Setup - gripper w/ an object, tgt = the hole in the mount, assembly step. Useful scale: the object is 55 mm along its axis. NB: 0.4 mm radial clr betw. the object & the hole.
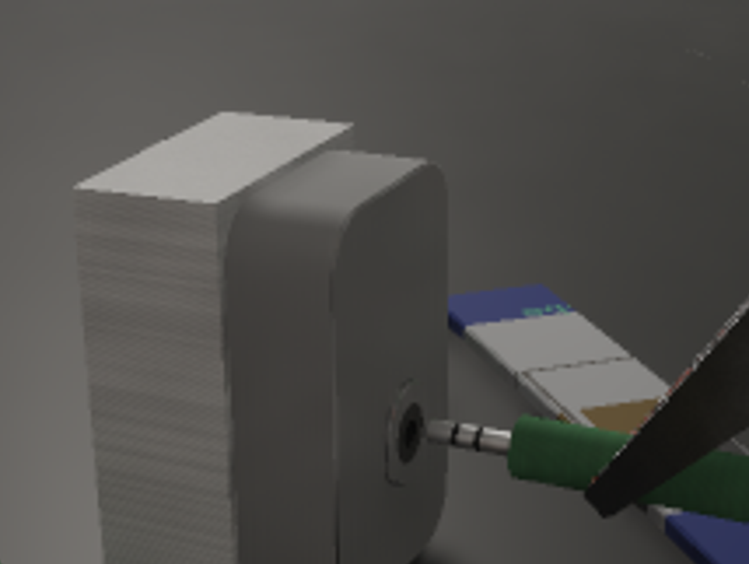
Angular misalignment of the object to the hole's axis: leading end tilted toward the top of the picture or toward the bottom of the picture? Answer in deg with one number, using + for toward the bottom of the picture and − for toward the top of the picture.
0
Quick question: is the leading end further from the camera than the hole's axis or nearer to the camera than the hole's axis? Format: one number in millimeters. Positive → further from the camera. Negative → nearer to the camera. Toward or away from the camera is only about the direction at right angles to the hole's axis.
-0.5
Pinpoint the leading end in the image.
(428, 430)
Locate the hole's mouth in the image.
(410, 433)
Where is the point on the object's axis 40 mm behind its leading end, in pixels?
(694, 479)
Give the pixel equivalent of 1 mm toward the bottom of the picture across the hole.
6.9
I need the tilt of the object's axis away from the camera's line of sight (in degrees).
70 degrees
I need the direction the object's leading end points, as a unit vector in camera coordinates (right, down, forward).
[-0.87, -0.20, 0.44]
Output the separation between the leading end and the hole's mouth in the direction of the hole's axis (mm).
2.8 mm
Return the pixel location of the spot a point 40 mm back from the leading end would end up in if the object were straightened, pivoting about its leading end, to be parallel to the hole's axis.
(693, 481)
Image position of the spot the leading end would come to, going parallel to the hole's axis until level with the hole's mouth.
(410, 426)
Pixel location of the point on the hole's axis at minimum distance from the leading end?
(428, 436)
